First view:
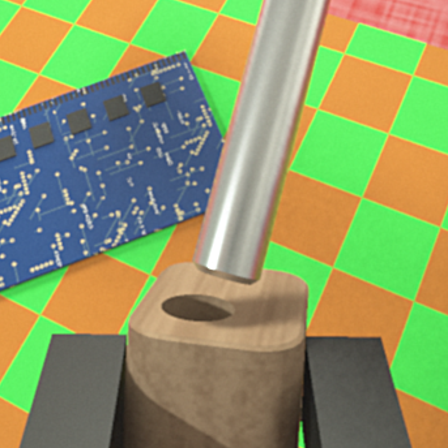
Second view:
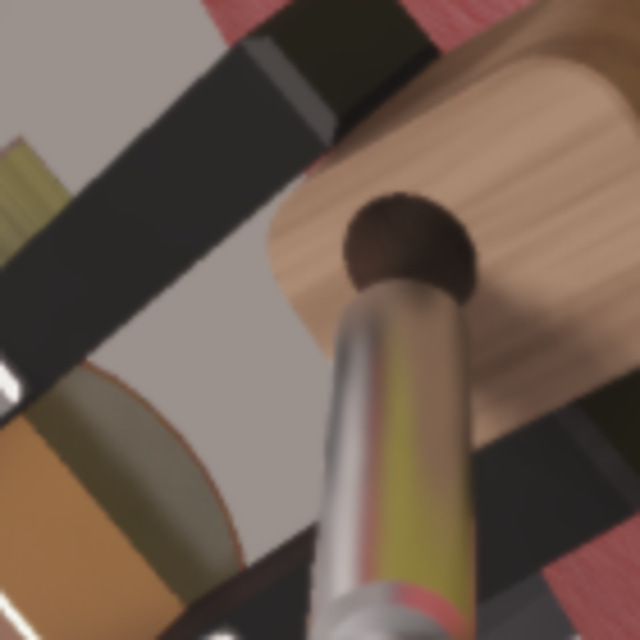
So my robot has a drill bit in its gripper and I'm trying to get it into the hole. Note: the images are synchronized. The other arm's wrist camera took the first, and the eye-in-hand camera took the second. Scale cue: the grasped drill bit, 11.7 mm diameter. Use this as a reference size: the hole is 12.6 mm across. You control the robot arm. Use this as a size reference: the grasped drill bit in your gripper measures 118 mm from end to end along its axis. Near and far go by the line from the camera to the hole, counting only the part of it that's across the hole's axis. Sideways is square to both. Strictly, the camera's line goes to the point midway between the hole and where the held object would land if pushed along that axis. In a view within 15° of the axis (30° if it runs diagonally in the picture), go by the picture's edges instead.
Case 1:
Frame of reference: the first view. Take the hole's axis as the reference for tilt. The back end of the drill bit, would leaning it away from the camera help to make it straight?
No
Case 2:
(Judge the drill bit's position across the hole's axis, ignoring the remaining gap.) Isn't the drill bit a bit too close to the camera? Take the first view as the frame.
Yes
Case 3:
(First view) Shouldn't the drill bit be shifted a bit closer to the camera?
No
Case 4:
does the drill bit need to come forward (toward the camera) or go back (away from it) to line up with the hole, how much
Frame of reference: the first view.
back, 1.9 mm
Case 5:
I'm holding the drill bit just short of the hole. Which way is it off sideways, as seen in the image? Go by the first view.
Right.
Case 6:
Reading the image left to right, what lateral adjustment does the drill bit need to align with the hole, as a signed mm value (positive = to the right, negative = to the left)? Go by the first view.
-4.2 mm
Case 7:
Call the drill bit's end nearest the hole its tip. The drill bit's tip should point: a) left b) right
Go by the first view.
b
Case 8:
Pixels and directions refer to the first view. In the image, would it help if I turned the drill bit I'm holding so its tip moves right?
Yes
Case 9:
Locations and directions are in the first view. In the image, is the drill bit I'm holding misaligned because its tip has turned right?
No
